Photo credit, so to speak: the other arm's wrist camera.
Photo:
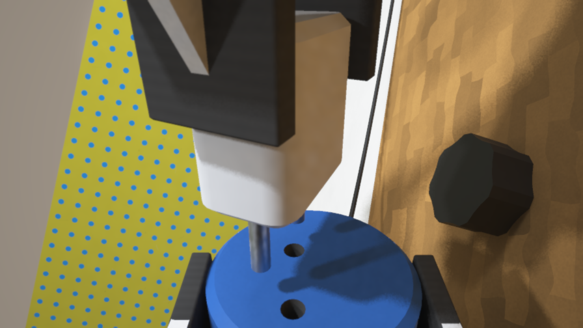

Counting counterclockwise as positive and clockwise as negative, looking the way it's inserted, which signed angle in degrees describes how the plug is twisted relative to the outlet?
-23°
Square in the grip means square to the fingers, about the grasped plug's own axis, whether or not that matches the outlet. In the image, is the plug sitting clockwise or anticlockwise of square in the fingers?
anticlockwise
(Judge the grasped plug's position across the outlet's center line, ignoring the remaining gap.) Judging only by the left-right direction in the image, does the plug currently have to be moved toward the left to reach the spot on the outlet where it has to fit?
No
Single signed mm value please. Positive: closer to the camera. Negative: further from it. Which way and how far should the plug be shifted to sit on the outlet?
3.9
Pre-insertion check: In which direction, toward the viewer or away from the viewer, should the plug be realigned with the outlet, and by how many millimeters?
Toward the viewer, 3.9 mm
